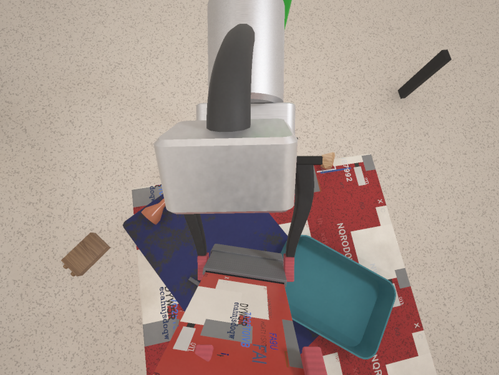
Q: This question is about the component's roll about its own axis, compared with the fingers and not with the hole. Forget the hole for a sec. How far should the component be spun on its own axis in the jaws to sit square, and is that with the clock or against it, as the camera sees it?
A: 8.4 degrees against the clock
